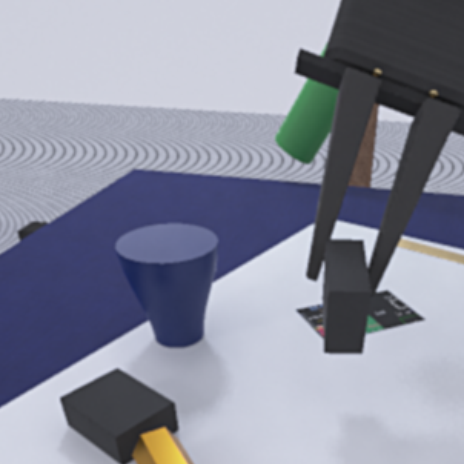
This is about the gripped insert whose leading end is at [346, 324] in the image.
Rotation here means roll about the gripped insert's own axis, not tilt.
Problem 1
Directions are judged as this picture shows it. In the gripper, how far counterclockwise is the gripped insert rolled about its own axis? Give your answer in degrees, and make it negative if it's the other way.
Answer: 15
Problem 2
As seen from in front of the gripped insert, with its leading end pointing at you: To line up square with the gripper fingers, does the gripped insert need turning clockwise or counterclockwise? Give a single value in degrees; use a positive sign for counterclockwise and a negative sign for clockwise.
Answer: -15
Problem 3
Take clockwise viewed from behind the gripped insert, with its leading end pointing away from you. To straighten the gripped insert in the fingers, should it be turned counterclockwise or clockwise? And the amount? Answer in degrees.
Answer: Counterclockwise, 15°
